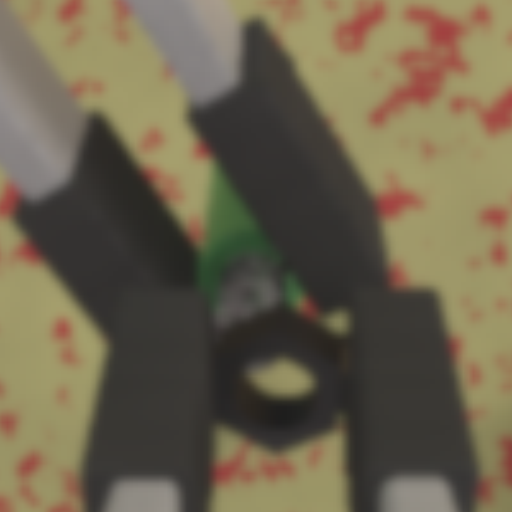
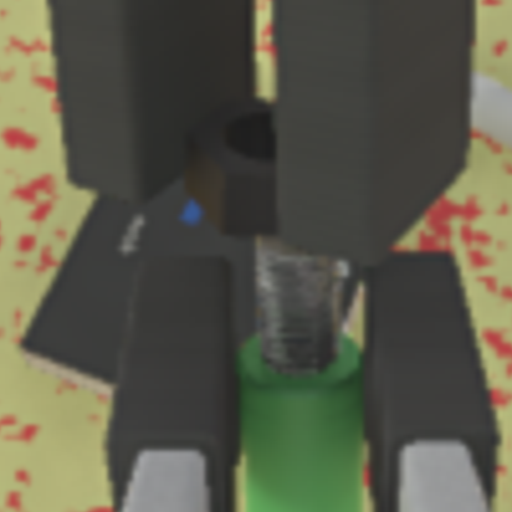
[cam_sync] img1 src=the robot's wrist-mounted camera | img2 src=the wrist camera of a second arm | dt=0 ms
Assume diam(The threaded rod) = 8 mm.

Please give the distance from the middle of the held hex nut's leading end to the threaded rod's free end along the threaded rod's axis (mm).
3
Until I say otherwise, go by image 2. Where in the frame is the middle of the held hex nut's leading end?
[265, 199]
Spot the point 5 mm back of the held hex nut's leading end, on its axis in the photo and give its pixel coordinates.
[268, 153]
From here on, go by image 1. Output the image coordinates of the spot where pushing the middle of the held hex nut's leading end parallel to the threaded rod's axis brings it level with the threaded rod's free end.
[283, 344]
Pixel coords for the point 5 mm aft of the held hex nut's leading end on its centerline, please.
[277, 386]
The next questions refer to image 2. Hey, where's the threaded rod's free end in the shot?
[297, 236]
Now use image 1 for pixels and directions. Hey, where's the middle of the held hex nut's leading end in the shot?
[283, 360]
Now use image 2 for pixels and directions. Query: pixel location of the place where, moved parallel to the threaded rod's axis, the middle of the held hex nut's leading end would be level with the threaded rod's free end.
[266, 227]
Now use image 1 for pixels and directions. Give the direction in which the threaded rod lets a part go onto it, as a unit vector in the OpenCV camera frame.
[0.01, -0.47, 0.88]
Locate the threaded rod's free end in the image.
[251, 344]
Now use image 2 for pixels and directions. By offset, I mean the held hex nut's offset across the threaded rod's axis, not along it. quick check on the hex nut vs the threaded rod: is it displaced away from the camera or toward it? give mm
away from the camera, 2 mm
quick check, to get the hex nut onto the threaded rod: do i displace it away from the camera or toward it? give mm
toward the camera, 2 mm
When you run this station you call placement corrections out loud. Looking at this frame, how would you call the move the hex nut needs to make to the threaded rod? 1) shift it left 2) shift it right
2
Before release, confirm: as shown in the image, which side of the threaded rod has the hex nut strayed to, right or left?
Left
